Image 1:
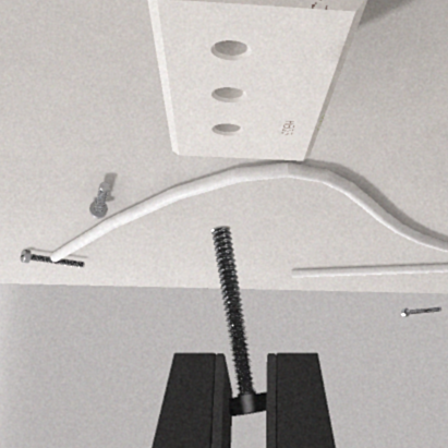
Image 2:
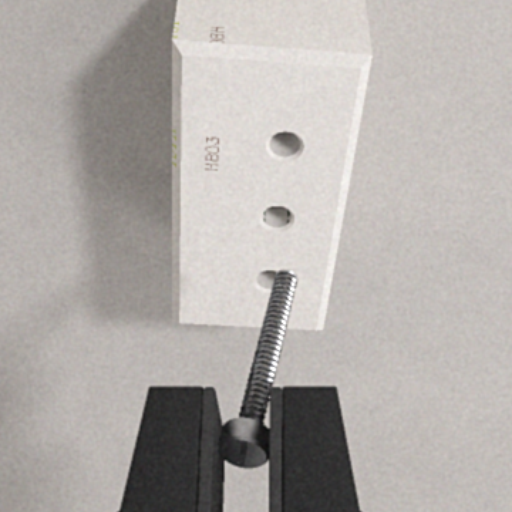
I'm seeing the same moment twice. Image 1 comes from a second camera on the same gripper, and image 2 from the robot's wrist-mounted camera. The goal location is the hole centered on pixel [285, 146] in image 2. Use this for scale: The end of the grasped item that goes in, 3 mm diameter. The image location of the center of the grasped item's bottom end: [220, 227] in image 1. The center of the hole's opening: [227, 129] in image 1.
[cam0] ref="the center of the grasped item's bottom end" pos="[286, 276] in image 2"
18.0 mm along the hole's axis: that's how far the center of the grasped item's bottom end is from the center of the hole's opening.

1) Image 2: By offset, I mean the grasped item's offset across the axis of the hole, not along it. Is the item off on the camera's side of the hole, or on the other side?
the other side
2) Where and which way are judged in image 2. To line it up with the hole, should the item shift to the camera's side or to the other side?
the camera's side
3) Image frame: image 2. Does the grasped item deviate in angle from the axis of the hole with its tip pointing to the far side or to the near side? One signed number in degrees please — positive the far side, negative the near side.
2
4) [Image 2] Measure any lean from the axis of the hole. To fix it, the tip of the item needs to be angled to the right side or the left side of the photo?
It needs to be angled to the left side.
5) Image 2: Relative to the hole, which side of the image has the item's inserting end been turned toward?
Right
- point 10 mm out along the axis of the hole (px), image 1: [225, 189]
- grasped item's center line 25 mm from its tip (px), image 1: [247, 395]
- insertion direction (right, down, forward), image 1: [0.01, -0.99, 0.17]
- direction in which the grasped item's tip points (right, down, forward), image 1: [-0.16, -0.98, 0.13]
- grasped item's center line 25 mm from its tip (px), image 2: [247, 434]
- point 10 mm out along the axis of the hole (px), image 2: [285, 195]
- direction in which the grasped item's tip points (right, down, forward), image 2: [0.16, -0.70, 0.69]
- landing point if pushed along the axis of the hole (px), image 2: [285, 184]
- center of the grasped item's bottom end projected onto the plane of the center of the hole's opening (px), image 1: [224, 113]
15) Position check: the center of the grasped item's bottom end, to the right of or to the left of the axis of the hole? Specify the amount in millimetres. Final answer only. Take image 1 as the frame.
left, 1 mm
